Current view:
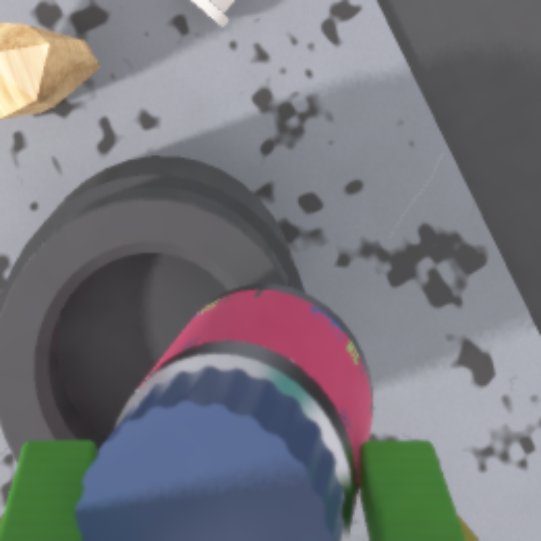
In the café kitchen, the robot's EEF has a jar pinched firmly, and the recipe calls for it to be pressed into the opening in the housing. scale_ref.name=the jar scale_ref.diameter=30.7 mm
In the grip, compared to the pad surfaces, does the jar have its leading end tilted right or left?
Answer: Right
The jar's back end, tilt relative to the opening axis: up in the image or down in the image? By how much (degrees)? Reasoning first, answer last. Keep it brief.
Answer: Leading end at [272, 387]
30 mm back along its center line: [234, 470]
If it were straight, that would be at [285, 459]
The difference has a component of 12.4 px down in the image
At about 8.74 px/mm, that's 12.4 / 8.74 = 1.4 mm
Its back end leans asin(1.4 / 30) = 3° that way, so its leading end points up in the image
Final answer: Down, 3°
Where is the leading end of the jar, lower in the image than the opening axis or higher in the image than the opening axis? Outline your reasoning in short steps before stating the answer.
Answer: Leading end at [272, 387], opening at [149, 363]
Gap along the axis ≈ 5.4 mm
Pushed straight in, it lands at [270, 376]
Its miss has a component of 12.8 px down in the image
Scale that way ≈ 6.93 px/mm
Offset = 12.8 / 6.93 = 1.8 mm
Final answer: Lower
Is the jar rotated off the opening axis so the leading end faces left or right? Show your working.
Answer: Leading end at [272, 387]
30 mm back along its center line: [234, 470]
If it were straight, that would be at [285, 459]
The difference has a component of 50.8 px left
At about 7.96 px/mm, that's 50.8 / 7.96 = 6.4 mm
Its back end leans asin(6.4 / 30) = 12° that way, so its leading end points right
Final answer: Right
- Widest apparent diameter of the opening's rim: 222 px
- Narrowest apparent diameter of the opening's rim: 204 px
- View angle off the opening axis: 15°
